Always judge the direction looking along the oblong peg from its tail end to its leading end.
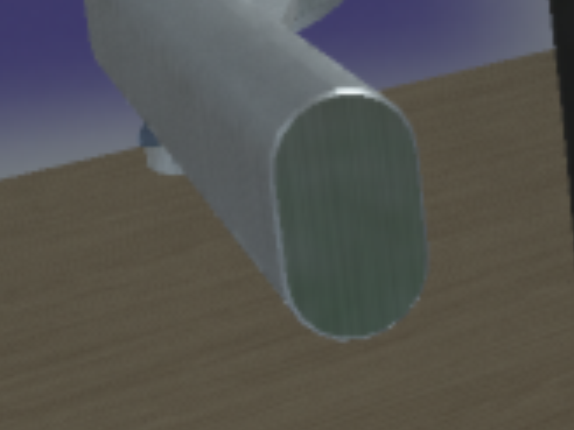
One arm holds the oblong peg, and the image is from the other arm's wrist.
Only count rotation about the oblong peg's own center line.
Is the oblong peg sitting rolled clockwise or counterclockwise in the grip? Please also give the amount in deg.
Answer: clockwise, 2°
